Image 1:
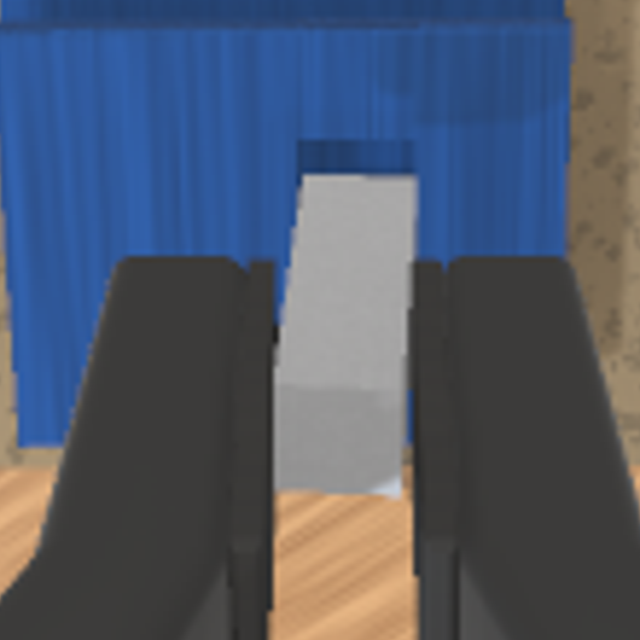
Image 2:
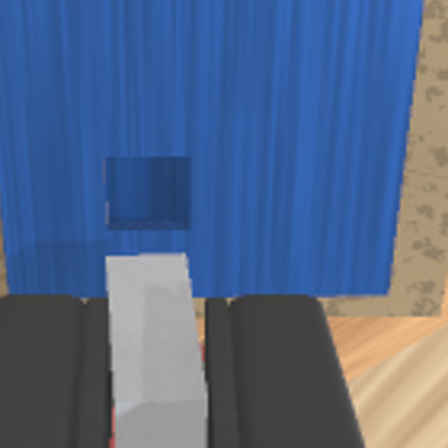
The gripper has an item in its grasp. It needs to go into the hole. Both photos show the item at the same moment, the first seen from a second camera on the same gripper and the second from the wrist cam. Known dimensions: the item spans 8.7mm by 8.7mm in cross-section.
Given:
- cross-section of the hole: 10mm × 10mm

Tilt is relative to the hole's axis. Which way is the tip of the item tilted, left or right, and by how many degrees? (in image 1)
Right, 4 degrees

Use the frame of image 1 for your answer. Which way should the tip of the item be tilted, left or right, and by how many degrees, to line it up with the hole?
Left, 4 degrees

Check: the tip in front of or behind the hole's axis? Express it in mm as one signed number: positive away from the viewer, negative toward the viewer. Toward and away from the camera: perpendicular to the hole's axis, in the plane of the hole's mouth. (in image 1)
-5

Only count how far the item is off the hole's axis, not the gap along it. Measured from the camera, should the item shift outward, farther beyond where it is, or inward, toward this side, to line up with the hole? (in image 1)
Outward

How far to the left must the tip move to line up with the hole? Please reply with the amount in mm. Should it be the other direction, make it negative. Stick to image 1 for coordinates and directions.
0

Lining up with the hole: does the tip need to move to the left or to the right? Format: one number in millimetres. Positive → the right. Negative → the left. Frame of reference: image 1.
0

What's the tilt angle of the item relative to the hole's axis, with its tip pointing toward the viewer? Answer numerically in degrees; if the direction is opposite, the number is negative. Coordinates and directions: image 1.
0
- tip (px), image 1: (359, 224)
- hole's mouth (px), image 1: (357, 191)
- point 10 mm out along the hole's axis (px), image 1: (357, 264)
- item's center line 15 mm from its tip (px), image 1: (347, 348)
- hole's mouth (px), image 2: (147, 194)
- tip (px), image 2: (146, 287)
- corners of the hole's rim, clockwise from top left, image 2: (103, 157), (190, 156), (190, 229), (106, 230)
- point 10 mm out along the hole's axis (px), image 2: (147, 240)
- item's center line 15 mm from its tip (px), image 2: (154, 372)
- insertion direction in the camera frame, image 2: [0.00, -0.57, 0.82]
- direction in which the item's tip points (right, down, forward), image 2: [-0.07, -0.57, 0.82]
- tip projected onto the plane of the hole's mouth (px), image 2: (146, 230)
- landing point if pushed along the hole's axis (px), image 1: (358, 139)
